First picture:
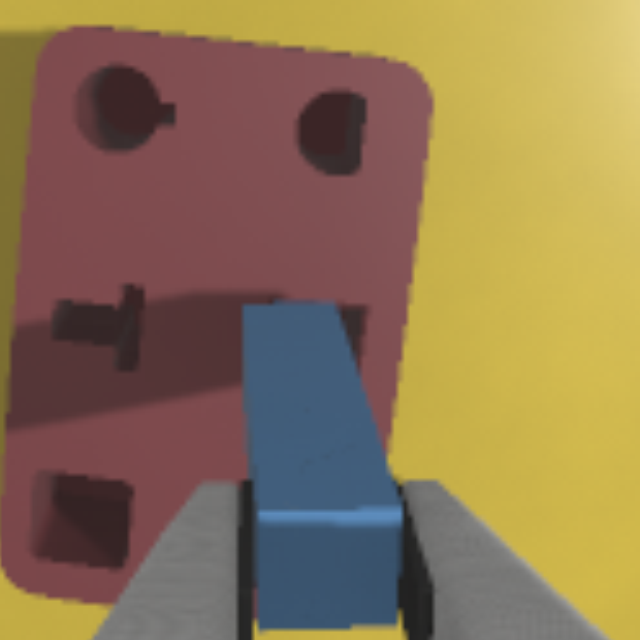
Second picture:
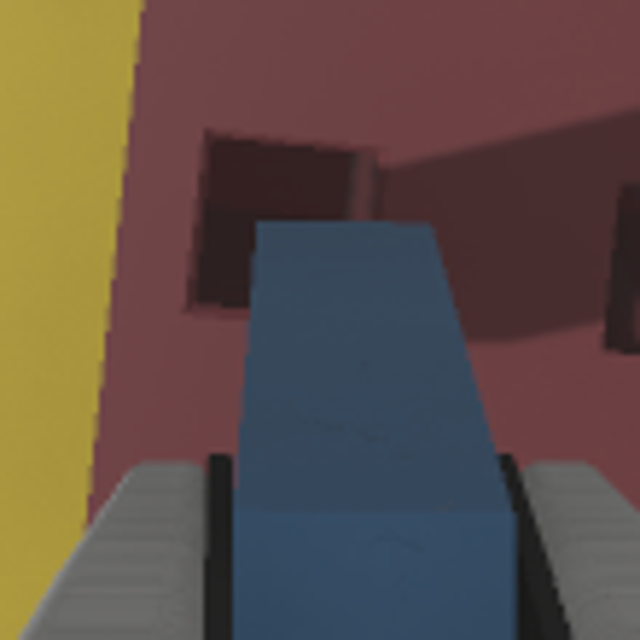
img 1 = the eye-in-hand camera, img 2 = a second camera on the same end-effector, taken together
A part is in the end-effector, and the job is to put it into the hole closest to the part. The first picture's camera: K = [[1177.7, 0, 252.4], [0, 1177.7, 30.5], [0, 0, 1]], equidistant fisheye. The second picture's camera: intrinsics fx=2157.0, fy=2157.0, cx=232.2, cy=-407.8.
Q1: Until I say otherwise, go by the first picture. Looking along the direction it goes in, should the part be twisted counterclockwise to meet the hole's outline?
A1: No.

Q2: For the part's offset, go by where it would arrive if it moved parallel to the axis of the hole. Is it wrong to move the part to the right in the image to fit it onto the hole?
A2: No

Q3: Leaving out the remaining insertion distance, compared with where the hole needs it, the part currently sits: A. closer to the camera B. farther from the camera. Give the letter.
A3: A

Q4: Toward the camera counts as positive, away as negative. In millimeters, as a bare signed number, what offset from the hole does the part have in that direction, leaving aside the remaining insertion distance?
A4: 5

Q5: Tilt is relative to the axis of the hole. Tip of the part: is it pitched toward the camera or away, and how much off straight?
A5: Toward, 5°
